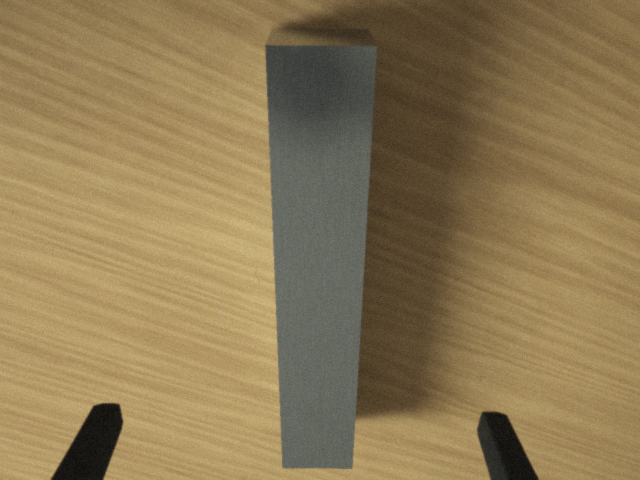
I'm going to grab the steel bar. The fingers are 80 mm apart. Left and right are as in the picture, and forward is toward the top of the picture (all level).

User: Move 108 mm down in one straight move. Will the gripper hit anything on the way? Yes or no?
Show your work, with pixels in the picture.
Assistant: Path of the gripper's tip: (301, 417) to (308, 202)
Height above the table: 118 mm to 9 mm
Nothing is in the way.
Answer: No

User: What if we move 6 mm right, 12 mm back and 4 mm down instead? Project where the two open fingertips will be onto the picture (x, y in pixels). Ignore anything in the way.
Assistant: (161, 434) and (492, 441)

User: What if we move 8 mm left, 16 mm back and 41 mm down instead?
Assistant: (144, 344) and (409, 351)

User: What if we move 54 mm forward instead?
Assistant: (64, 191) and (524, 206)

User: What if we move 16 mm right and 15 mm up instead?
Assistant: (180, 469) and (576, 477)

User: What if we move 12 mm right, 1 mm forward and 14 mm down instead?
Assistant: (190, 363) and (515, 371)

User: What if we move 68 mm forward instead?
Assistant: (44, 112) and (539, 130)
